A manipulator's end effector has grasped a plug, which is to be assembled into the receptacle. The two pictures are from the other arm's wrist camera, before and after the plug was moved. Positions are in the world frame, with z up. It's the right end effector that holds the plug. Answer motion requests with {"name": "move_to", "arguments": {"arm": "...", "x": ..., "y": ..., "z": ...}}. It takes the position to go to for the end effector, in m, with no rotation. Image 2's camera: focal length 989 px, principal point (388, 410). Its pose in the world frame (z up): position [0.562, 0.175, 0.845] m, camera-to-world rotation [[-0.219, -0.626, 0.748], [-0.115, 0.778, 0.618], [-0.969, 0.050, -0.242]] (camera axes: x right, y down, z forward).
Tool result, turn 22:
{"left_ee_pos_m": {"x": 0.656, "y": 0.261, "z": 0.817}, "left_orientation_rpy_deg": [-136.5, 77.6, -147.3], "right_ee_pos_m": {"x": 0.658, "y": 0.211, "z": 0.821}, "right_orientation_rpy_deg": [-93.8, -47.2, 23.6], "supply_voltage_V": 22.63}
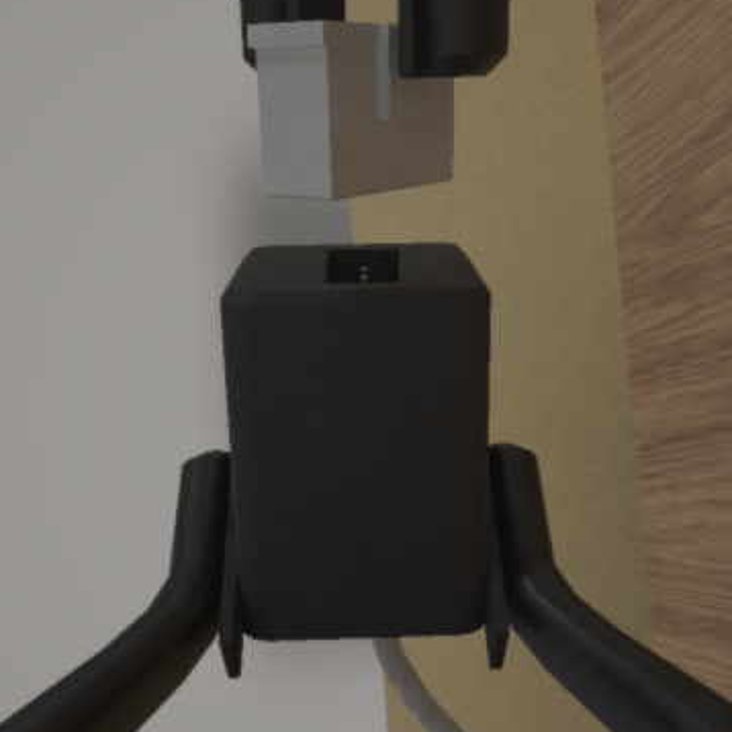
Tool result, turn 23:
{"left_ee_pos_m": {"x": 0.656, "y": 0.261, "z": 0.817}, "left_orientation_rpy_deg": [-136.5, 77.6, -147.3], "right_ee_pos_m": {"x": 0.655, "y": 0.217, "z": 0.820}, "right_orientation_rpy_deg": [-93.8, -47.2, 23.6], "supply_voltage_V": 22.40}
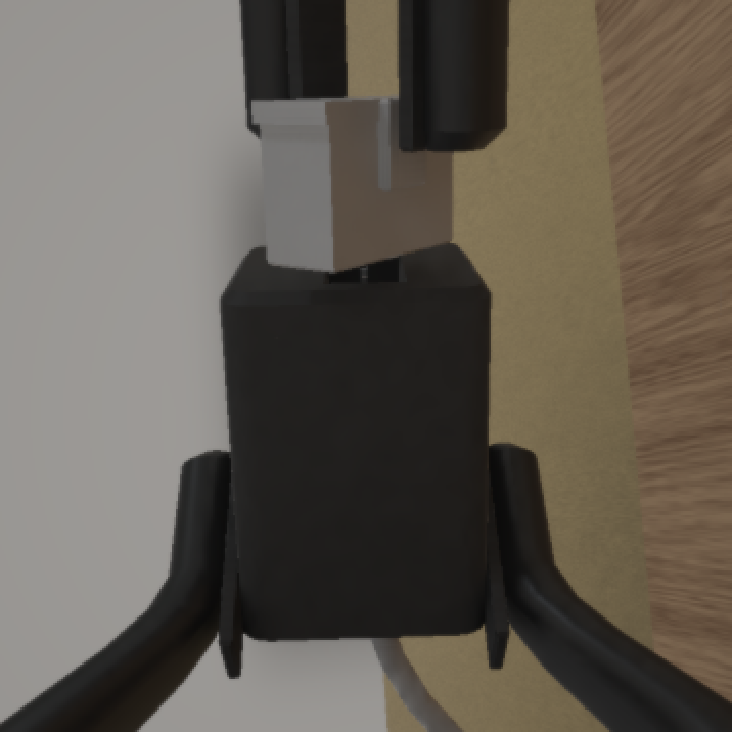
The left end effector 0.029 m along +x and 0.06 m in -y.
{"name": "move_to", "arguments": {"arm": "left", "x": 0.685, "y": 0.201, "z": 0.817}}
